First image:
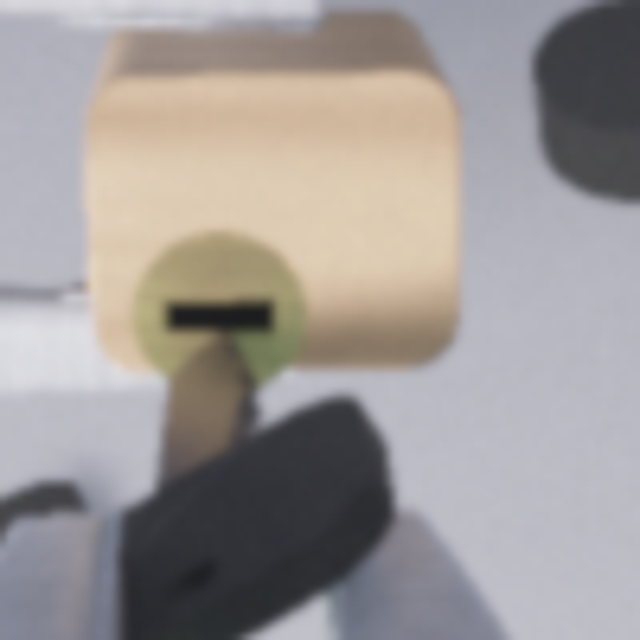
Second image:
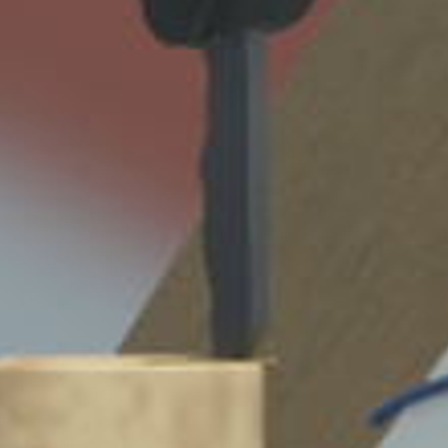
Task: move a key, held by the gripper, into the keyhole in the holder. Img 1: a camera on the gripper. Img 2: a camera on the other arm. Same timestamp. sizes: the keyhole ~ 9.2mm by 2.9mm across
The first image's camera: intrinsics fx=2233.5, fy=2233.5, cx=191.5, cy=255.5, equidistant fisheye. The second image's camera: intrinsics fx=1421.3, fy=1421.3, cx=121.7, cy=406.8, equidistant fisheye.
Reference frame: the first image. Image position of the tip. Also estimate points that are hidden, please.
[220, 350]
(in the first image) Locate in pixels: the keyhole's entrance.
[219, 315]
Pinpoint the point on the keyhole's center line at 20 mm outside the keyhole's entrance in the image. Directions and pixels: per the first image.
[218, 392]
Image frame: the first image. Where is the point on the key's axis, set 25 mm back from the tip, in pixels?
[214, 453]
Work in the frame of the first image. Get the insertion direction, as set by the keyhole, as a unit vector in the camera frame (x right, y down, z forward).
[0.01, -0.26, 0.96]
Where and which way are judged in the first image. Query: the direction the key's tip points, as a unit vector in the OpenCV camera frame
[0.03, -0.26, 0.96]
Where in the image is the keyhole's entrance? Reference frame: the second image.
[200, 361]
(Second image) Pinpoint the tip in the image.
[231, 359]
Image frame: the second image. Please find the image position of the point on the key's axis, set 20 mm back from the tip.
[230, 150]
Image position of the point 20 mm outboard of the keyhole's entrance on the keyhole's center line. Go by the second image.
[199, 152]
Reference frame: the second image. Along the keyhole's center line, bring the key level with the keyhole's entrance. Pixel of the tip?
[231, 361]
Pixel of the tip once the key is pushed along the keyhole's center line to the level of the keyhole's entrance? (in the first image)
[220, 349]
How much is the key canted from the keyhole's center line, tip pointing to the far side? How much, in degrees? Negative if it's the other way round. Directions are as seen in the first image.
0
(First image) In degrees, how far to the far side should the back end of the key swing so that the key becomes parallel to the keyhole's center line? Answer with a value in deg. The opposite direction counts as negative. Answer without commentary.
0
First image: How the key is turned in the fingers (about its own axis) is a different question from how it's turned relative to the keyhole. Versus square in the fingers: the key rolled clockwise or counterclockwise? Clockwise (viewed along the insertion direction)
Counterclockwise
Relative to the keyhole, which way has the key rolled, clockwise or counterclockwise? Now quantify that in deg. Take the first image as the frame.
Counterclockwise, 31°
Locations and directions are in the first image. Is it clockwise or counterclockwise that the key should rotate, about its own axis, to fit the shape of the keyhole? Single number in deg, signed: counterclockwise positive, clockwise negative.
-31
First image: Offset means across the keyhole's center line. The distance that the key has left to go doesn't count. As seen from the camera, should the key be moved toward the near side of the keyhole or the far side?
near
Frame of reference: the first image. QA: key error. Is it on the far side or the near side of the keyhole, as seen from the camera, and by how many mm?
Far side, 3 mm
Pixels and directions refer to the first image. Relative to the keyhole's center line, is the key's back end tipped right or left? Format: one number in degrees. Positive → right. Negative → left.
-1
